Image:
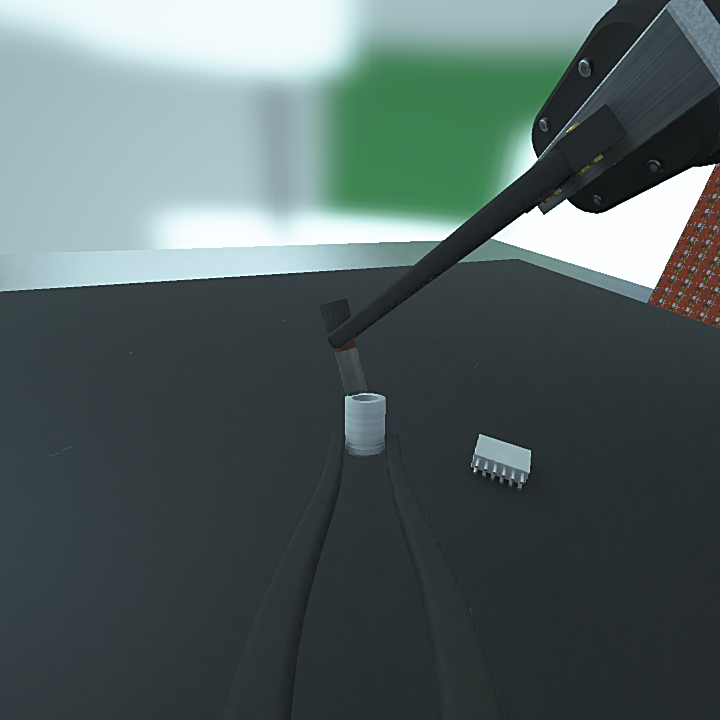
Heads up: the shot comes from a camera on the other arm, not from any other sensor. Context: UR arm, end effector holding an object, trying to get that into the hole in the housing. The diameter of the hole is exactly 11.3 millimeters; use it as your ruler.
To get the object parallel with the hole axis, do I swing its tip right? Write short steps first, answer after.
Tip at [356, 392]
30 mm back along its center line: [338, 323]
If it were straight, that would be at [356, 321]
The difference has a component of 18.1 px left
At about 2.42 px/mm, that's 18.1 / 2.42 = 7.5 mm
Its rear end leans asin(7.5 / 30) = 14° that way, so its tip points right
So: No
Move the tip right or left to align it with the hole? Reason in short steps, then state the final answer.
Tip at [356, 392], hole at [365, 397]
Gap along the axis ≈ 2.8 mm
Pushed straight in, it lands at [356, 399]
Its miss has a component of 8.2 px left
Scale that way ≈ 2.33 px/mm
Offset = 8.2 / 2.33 = 3.5 mm
So: Right
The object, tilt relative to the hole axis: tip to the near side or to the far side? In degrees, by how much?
0°
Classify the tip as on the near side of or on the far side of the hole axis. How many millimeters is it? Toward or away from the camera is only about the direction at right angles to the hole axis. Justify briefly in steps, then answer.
Tip at [356, 392], hole at [365, 397]
Gap along the axis ≈ 2.8 mm
Pushed straight in, it lands at [356, 399]
Its miss has a component of 1.2 px to the near side
Scale that way ≈ 0.56 px/mm
Offset = 1.2 / 0.56 = 2.1 mm
So: Near side, 2.1 mm
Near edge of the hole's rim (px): [365, 401]
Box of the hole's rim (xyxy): [352, 394, 378, 401]
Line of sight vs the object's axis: 78°
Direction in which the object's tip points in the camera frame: [0.25, 0.96, 0.14]
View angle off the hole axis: 76°
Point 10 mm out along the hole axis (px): [365, 374]
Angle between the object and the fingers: 67°
